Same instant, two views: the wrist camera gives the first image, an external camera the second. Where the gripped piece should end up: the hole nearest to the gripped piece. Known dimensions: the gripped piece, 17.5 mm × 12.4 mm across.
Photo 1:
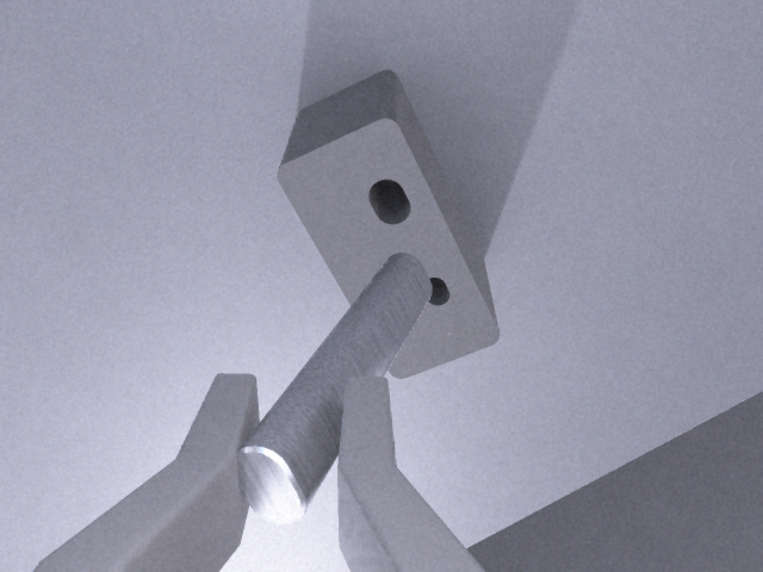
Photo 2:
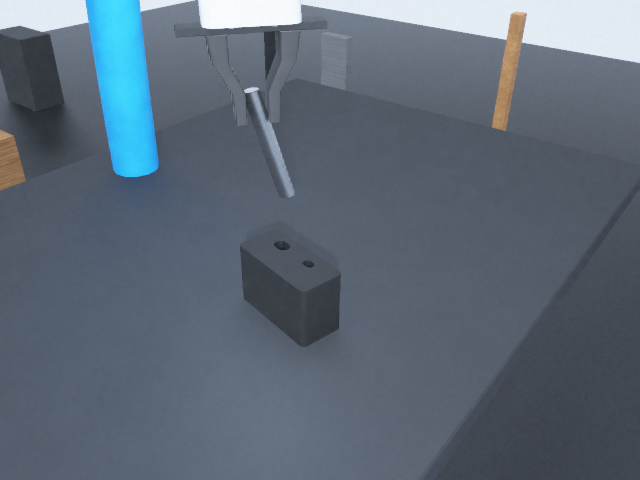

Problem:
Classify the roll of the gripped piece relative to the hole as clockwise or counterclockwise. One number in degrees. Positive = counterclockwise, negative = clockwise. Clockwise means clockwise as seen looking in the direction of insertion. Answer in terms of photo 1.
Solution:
3.0
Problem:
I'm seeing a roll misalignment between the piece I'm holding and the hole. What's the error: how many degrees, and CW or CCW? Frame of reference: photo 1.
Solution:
3.0° CCW
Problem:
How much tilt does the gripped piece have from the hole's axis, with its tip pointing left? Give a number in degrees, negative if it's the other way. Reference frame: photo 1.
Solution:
-15.8
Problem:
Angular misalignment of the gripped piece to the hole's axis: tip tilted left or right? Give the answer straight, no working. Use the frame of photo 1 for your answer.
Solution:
Right
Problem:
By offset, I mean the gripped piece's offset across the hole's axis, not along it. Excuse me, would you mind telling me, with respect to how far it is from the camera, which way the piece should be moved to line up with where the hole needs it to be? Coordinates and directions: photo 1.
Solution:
Nearer the camera
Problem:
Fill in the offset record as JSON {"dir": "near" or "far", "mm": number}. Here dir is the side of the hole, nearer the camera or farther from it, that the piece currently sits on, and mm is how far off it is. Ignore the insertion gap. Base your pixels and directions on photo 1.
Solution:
{"dir": "far", "mm": 0.9}
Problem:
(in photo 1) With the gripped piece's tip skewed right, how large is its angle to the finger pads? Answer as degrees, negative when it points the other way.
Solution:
15.4
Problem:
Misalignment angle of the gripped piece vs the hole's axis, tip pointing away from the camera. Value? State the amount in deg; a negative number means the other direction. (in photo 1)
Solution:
6.1
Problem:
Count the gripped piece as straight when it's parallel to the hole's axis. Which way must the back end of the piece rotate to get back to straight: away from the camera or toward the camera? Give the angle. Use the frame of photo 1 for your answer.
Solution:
Away from the camera, 6.1°
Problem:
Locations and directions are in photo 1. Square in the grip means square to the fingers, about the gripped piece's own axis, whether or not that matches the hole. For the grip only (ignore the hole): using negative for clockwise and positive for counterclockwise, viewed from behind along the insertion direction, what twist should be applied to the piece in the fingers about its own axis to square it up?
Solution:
-28.5°
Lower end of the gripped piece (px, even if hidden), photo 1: (408, 278)
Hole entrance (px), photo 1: (389, 202)
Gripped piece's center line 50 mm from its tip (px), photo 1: (354, 358)
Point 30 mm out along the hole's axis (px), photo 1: (389, 240)
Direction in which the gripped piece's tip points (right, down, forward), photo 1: [0.30, -0.38, 0.88]
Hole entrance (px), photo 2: (282, 245)
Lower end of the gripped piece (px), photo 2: (287, 195)
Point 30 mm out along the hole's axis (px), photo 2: (281, 218)
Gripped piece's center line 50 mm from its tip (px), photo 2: (269, 145)
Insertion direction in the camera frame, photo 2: [-0.01, 0.85, 0.53]
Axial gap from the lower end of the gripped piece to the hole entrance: 54.2 mm
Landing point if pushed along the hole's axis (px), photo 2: (288, 245)
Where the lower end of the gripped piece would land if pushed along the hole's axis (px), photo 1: (405, 204)
